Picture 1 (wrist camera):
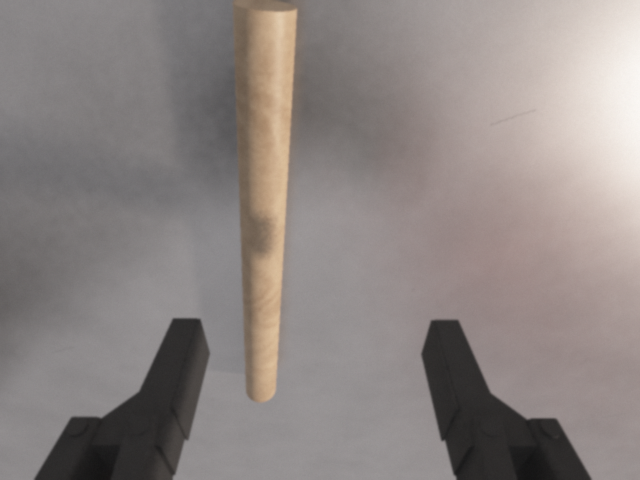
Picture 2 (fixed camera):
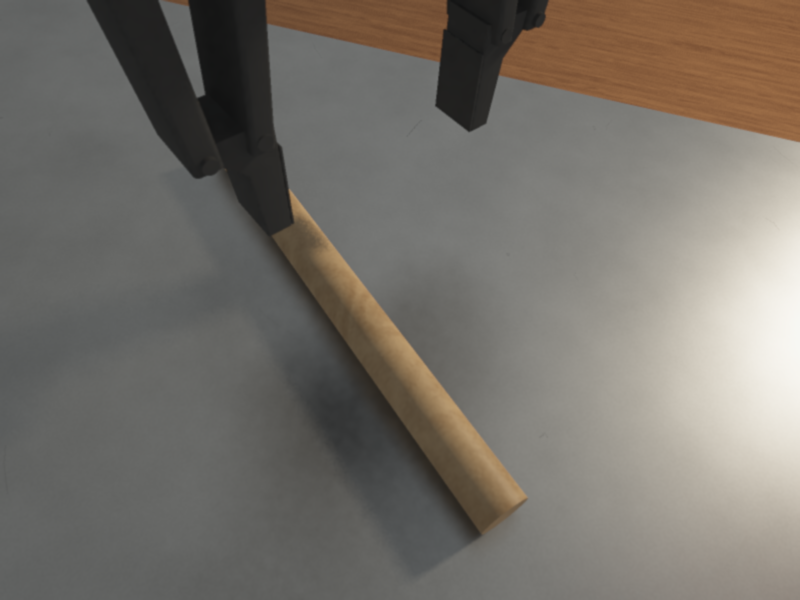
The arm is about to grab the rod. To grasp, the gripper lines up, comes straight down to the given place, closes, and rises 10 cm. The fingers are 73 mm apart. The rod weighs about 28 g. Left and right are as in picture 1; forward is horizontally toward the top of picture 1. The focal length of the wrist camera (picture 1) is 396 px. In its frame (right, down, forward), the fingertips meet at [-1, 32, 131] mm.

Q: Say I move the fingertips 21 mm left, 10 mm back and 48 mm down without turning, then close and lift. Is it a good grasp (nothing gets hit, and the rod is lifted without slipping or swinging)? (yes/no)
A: yes
